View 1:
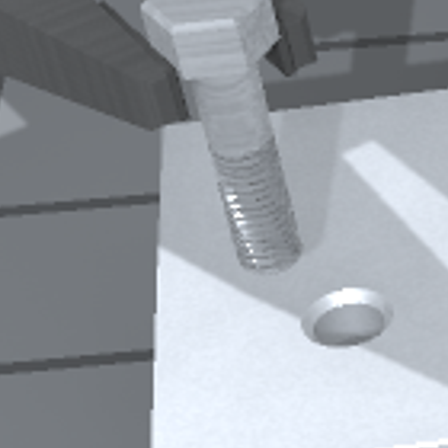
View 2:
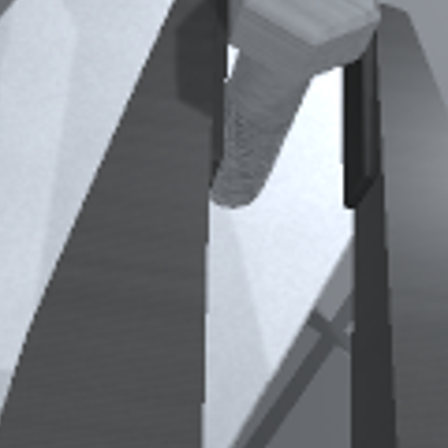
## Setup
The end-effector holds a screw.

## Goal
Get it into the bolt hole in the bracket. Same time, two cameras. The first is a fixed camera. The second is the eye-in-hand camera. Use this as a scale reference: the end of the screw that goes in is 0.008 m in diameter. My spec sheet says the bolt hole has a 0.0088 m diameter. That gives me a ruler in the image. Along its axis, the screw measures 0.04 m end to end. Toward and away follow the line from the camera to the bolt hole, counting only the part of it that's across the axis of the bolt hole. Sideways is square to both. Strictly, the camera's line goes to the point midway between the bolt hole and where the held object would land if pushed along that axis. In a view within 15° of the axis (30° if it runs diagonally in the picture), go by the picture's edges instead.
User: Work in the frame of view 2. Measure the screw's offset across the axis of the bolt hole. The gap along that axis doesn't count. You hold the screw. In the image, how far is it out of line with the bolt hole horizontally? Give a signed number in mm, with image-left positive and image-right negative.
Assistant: -6.6 mm
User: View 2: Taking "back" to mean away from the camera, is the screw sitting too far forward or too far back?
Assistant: too far forward
